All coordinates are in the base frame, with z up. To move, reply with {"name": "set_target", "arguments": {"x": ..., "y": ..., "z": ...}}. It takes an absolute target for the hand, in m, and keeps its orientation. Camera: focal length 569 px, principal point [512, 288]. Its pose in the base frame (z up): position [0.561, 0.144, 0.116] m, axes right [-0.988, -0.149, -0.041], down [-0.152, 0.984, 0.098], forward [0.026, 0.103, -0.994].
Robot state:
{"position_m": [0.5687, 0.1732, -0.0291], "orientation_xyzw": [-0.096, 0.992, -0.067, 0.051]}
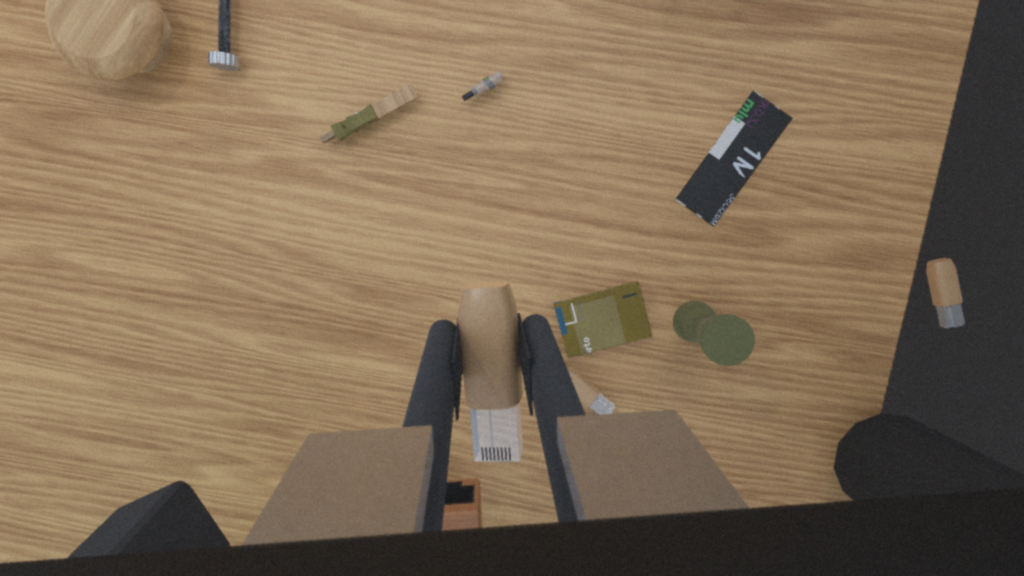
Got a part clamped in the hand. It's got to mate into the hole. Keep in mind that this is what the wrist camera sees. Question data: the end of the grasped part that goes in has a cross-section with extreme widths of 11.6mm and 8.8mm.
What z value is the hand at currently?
-0.0291
